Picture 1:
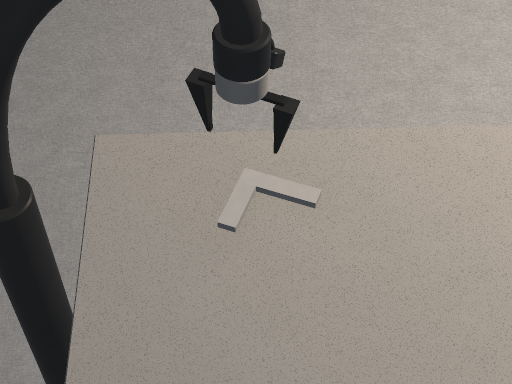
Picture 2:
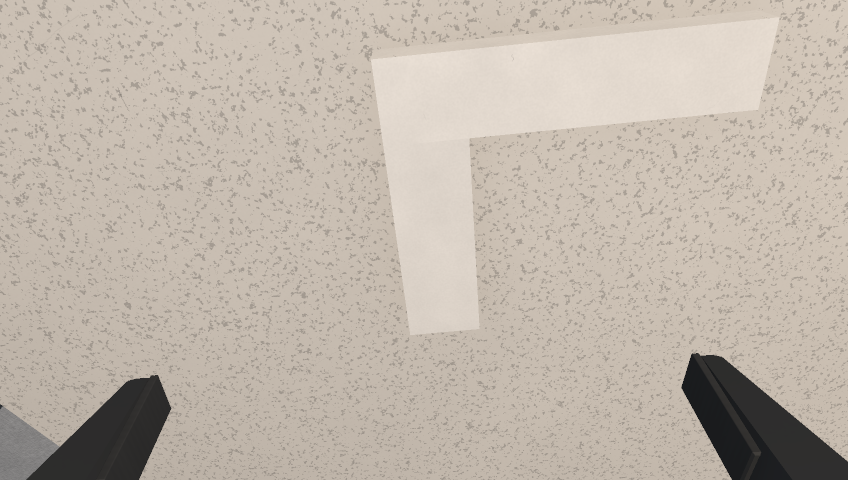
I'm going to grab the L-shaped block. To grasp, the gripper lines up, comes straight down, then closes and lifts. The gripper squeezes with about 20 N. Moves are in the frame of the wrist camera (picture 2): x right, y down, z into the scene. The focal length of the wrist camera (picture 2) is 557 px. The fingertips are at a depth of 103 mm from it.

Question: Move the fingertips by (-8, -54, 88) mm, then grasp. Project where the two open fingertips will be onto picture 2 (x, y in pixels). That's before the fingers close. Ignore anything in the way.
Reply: (262, 162) and (543, 152)

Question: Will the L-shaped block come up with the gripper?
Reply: Yes

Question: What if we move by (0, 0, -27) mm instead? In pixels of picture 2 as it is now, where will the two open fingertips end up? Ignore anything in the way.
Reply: (72, 445) and (779, 416)

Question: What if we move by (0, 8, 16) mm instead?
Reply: (200, 408) and (650, 390)

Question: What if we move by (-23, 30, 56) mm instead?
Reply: (176, 444) and (512, 430)

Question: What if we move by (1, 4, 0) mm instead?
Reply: (170, 414) and (690, 392)
